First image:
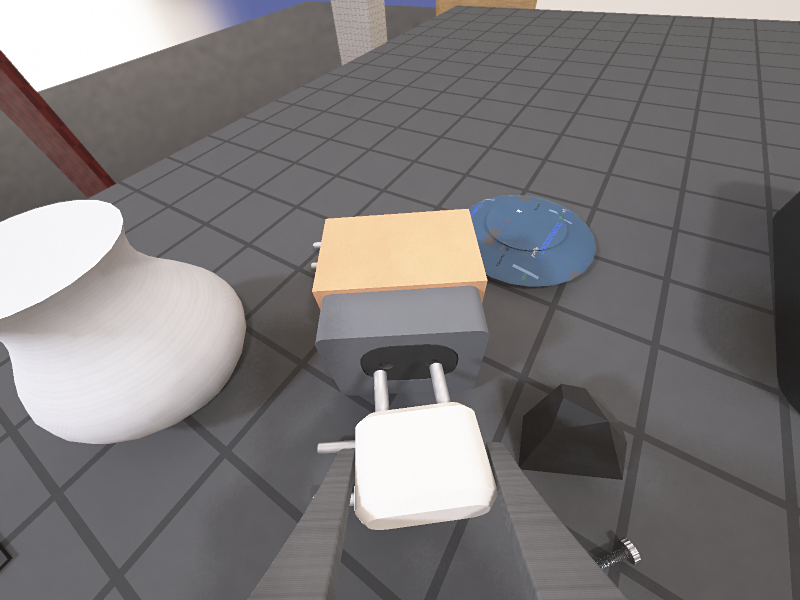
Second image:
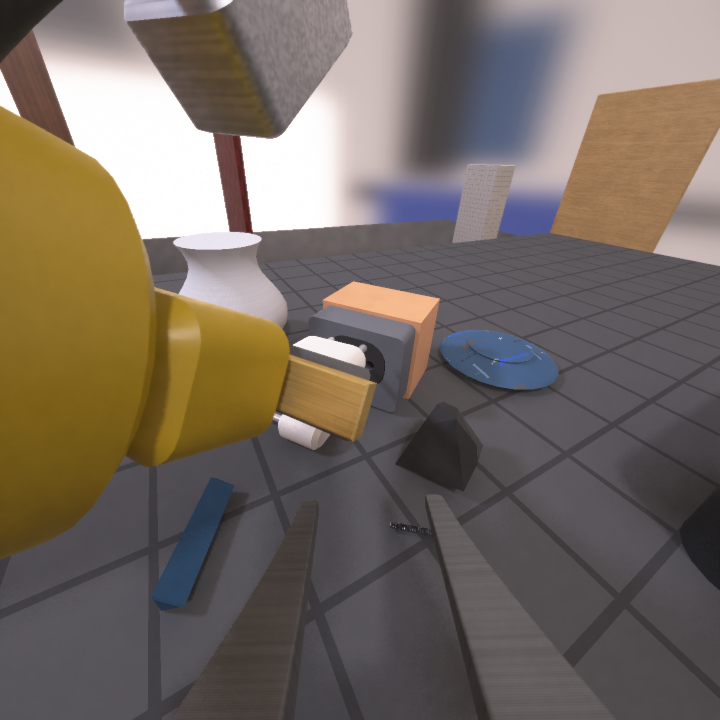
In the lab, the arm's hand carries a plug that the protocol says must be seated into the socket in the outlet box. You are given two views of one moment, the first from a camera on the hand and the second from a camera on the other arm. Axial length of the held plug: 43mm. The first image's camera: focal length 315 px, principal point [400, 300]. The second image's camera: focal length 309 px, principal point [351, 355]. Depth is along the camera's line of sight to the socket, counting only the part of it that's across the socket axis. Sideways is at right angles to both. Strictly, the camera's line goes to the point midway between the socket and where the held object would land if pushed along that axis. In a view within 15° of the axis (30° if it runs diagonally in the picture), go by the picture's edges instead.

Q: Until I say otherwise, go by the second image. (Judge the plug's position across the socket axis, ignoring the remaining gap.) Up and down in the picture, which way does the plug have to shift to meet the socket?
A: Down
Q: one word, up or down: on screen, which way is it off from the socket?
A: up
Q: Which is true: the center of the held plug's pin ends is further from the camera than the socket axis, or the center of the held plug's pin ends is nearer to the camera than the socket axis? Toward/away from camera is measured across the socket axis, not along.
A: nearer
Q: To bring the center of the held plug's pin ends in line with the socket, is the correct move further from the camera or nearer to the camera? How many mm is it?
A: 14 mm further
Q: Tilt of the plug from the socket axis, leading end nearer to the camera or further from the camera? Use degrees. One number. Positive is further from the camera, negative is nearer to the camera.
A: 11.0
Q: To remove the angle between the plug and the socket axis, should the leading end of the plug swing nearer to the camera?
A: yes
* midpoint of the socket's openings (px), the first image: [409, 364]
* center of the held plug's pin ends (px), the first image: [407, 369]
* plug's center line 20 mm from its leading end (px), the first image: [415, 425]
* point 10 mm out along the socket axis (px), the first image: [410, 388]
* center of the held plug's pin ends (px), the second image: [347, 344]
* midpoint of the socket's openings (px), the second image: [355, 361]
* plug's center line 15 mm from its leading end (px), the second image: [336, 352]
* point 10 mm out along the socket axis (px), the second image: [347, 369]
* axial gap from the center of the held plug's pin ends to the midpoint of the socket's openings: 10 mm
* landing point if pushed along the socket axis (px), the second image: [355, 336]
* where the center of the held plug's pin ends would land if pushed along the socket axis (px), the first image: [406, 343]
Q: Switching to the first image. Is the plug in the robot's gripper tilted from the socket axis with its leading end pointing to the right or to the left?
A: left
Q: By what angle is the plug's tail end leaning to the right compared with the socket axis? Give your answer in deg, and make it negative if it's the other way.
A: 4.6
